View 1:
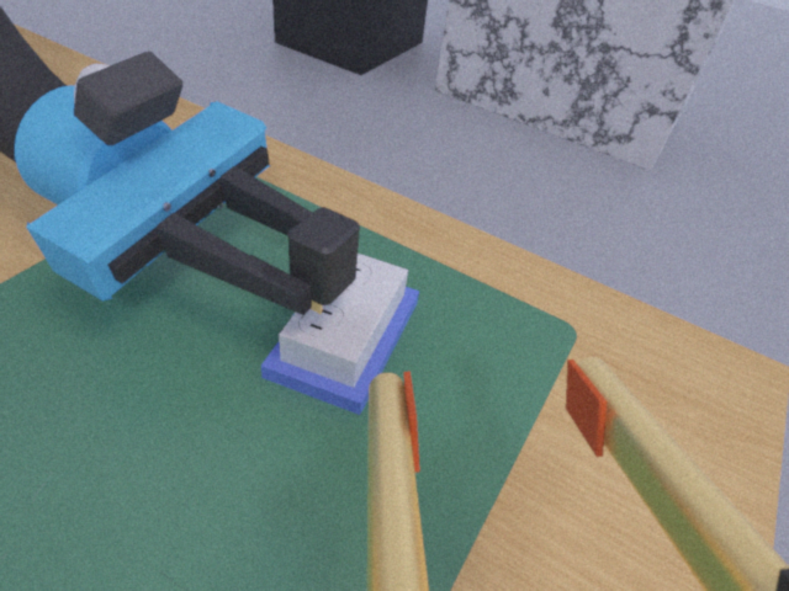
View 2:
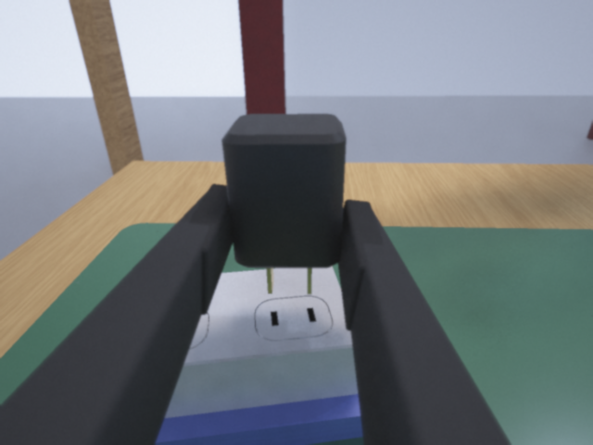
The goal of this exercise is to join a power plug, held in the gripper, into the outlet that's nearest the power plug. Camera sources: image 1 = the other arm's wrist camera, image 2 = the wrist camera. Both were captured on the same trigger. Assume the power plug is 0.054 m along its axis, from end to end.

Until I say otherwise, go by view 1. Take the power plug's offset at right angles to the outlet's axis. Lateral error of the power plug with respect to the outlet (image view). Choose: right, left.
Right
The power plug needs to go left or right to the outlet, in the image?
Left
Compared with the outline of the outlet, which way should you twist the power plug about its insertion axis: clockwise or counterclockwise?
Twist it counterclockwise.
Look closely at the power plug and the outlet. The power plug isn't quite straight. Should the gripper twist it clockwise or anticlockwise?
anticlockwise
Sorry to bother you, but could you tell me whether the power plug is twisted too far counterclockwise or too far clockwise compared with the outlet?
Clockwise
